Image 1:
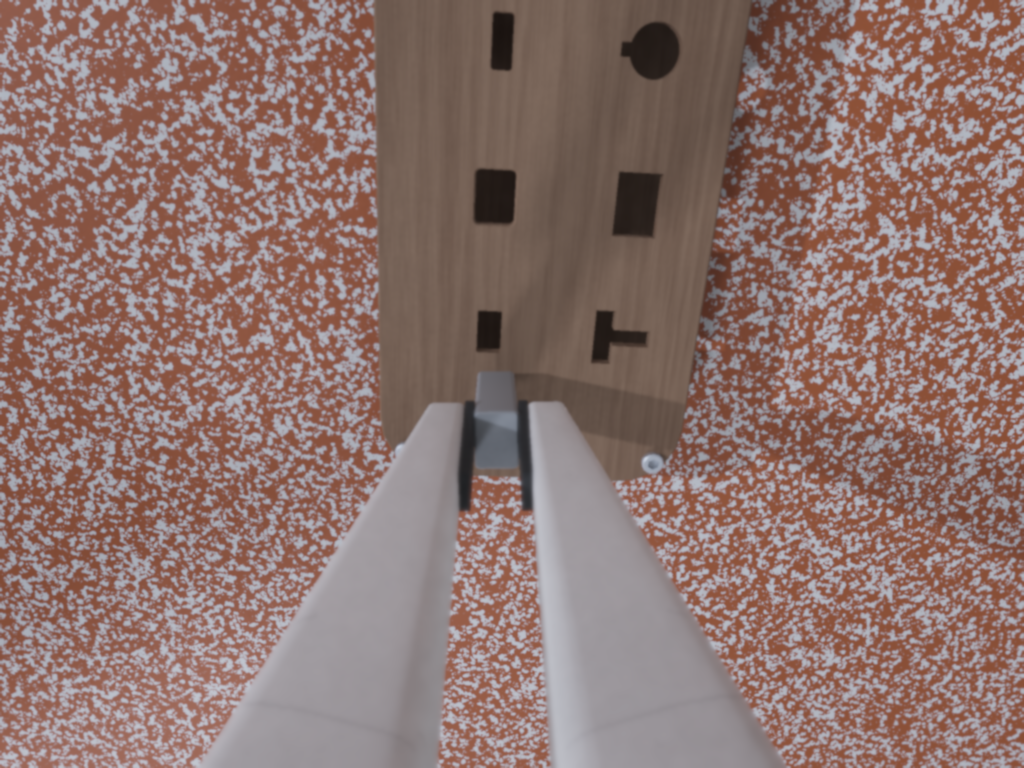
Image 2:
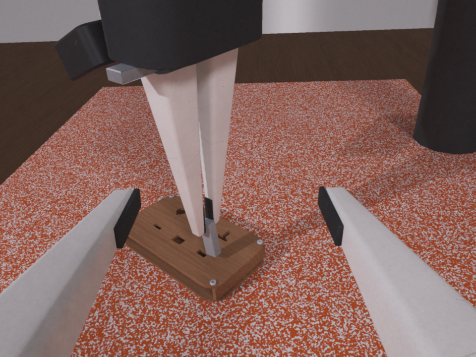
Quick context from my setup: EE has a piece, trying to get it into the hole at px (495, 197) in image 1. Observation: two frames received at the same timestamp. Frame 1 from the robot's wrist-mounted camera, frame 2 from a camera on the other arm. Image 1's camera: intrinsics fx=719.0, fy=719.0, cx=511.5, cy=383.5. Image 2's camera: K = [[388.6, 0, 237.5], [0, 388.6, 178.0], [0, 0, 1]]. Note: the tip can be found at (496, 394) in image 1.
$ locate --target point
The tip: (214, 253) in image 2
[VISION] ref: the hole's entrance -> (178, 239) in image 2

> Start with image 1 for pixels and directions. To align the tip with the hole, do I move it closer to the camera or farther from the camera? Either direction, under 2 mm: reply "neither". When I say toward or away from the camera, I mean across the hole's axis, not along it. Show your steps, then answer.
Image 1: tip at (496, 394), hole at (495, 197)
Image 2: tip at (214, 253), hole at (178, 239)
Let g be the gap along the axis, d the offset away from image 1's camera, and s the offset to the right in image 1
s ≈ 0.7 mm
In image 1 it looks 37.4 mm out along the axis: 0.14 g + 0.99 d - 0.02 s = 37.4
In image 2 it looks -14.7 mm out along the axis: 0.77 g - 0.51 d + 0.39 s = -14.7
Solving: g = 5.1 mm, d = 37.1 mm
Answer: Closer
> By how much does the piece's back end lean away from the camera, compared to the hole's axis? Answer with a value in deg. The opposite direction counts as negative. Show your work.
If it were straight, the piece would be seen about 23° from end-on
It's seen about 15° from end-on
Its back end leans 23 - 15 = 8° closer to the camera, so its tip points farther from the camera
Answer: -8
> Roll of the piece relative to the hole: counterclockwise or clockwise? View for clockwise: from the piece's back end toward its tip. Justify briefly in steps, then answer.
Across its tip, its midline runs from (478, 395) to (514, 394)
Matched to the hole, that would run from (478, 393) to (514, 395)
So it's rolled about 4° counterclockwise
Answer: Counterclockwise
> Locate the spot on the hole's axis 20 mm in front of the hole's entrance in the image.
(494, 216)
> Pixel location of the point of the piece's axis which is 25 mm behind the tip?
(496, 435)
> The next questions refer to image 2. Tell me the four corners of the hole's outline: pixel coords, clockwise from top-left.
(171, 239), (178, 234), (186, 239), (179, 244)
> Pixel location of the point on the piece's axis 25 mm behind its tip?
(207, 224)
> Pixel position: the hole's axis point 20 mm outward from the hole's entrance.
(175, 219)
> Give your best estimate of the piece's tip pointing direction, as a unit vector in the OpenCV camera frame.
[0.15, 0.88, 0.44]
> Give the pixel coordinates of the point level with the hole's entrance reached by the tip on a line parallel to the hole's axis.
(214, 258)
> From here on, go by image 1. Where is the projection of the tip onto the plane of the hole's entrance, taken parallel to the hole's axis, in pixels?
(496, 385)
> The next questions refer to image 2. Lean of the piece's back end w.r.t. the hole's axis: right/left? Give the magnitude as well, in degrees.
Left, 5 degrees
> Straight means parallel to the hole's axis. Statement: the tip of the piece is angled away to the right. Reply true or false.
true
